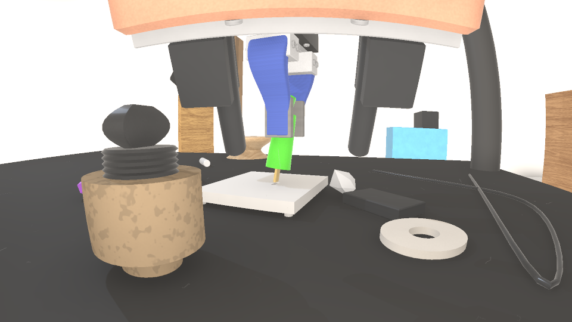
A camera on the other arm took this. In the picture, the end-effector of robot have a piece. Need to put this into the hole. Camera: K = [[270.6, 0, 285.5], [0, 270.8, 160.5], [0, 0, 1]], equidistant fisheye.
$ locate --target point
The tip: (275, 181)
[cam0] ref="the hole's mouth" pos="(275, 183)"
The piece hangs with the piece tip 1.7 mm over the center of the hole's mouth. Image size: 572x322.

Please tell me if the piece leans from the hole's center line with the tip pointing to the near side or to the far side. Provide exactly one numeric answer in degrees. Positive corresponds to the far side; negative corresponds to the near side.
-4
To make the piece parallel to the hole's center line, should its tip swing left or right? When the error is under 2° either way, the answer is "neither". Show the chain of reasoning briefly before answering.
Tip at (275, 181)
30 mm back along its center line: (282, 141)
If it were straight, that would be at (275, 141)
The difference has a component of 6.3 px right
At about 1.36 px/mm, that's 6.3 / 1.36 = 4.6 mm
Its top leans asin(4.6 / 30) = 9° that way, so its tip points left
So: right
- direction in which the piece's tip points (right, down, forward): [-0.16, 0.99, 0.05]
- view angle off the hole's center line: 78°
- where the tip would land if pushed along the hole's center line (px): (275, 183)
